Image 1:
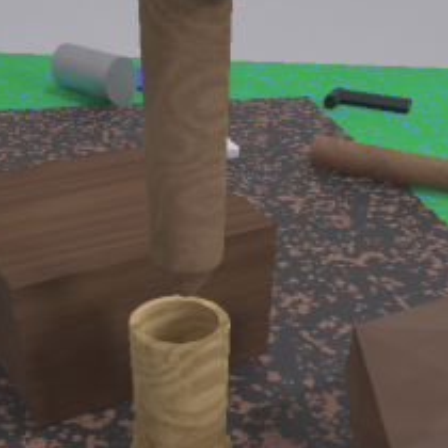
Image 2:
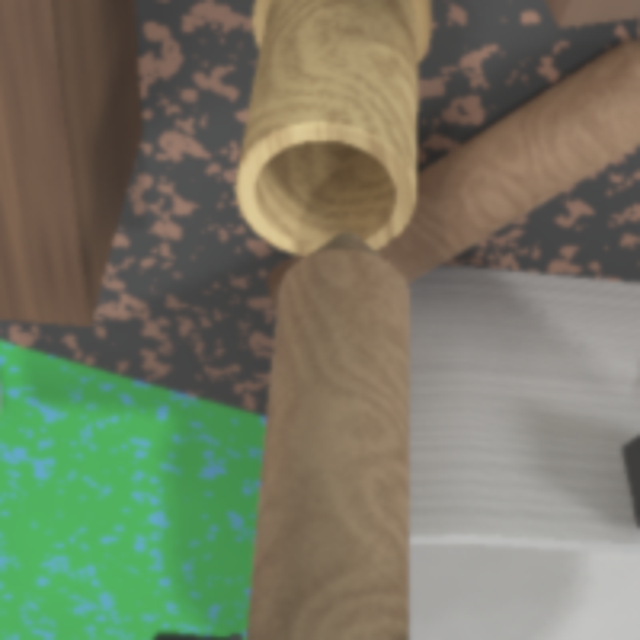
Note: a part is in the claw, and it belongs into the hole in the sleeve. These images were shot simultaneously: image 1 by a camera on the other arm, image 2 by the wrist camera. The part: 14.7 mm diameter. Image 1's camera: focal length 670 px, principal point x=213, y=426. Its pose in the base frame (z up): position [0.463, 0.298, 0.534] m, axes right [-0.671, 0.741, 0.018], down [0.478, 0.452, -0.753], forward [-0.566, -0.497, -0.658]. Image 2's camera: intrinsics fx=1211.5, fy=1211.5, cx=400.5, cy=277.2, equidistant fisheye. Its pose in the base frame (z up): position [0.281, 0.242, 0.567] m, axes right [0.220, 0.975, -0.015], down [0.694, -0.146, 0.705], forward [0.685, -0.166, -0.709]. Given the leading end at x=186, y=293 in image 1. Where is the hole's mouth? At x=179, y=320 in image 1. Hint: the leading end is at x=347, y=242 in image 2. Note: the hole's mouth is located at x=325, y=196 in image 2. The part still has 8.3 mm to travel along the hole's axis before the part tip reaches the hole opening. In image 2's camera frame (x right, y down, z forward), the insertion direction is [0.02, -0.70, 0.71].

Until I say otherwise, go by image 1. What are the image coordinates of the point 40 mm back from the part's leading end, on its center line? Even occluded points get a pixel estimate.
x=185, y=84
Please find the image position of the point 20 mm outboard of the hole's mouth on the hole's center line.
x=177, y=234
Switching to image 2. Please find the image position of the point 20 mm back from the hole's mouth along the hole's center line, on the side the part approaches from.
x=314, y=314
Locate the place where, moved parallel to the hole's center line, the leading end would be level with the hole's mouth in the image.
x=350, y=196
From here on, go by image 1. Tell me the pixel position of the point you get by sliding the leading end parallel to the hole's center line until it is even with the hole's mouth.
x=186, y=327
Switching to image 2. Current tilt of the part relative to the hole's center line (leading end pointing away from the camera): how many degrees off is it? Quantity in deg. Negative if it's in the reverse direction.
0
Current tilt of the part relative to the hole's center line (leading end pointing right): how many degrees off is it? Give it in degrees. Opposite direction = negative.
-1
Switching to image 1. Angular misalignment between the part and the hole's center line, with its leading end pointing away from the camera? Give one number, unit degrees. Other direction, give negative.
1
